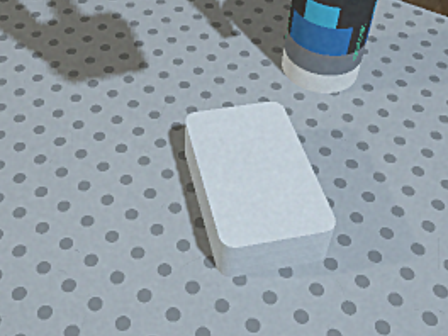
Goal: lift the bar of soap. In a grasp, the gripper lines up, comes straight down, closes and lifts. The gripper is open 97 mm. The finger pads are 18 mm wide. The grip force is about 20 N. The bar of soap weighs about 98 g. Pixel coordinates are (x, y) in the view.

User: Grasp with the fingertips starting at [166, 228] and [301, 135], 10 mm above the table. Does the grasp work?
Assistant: Yes
